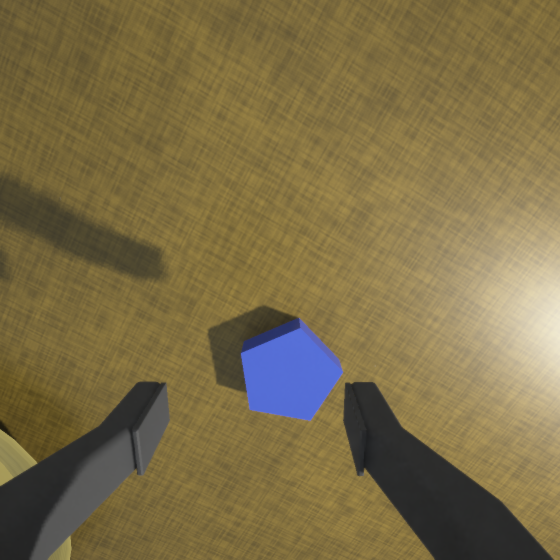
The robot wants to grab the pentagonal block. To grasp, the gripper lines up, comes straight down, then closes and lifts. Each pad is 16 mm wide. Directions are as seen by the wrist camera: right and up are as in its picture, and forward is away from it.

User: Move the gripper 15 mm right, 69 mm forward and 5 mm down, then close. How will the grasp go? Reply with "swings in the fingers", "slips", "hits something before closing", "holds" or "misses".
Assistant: holds

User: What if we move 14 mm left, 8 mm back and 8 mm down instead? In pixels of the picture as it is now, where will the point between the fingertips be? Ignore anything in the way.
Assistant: (214, 432)

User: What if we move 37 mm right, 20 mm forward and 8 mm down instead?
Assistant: (345, 405)

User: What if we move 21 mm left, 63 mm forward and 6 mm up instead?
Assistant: (225, 352)

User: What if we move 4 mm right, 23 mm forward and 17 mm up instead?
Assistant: (268, 344)
